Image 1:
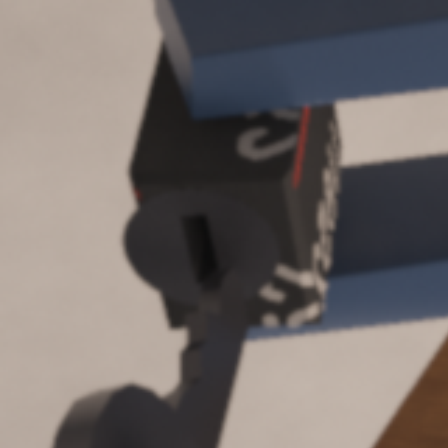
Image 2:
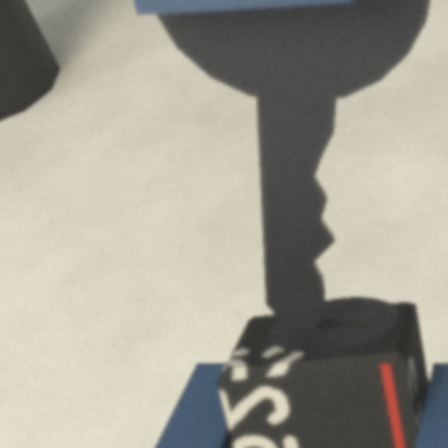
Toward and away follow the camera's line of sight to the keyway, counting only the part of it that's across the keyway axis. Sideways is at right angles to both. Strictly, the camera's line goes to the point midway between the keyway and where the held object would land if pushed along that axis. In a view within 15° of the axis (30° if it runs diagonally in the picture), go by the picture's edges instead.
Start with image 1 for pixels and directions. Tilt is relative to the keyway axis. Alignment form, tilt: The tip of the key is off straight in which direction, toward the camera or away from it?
The tip is off straight by 8.4° away from the camera.
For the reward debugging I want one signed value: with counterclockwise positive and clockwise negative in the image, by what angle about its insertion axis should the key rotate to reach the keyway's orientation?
-13.1°
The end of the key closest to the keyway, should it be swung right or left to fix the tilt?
It should be swung left.
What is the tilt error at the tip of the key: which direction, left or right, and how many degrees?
Right, 3.0°
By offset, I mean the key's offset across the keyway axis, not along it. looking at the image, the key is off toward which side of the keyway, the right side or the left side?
the right side
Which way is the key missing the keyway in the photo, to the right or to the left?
It's missing it to the right.
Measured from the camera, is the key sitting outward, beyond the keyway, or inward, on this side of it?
Outward
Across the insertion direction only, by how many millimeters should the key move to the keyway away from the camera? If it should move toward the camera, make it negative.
-2 mm
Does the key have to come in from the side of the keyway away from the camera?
Yes
